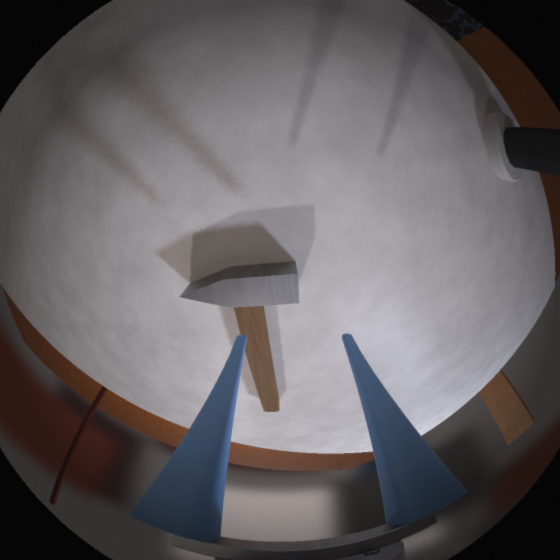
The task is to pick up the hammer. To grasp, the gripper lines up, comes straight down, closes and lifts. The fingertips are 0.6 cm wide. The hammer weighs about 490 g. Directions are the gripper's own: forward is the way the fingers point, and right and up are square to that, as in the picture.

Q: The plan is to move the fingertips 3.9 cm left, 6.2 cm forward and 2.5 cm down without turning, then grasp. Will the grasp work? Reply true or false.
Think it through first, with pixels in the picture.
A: Open fingertips: (218, 312) and (281, 313)
Their height above the table: 0.4 cm
Way in: clear.
The fingers overlap it by 1.5 cm from their tips.
Width at the pads: 2.3 cm
Once gripped, the pads press on it head-on.
Weight: about 490 g
Center of mass: (250, 297), 2.3 cm horizontally from the middle of where it's gripped
The pads can hold that.
Answer: true
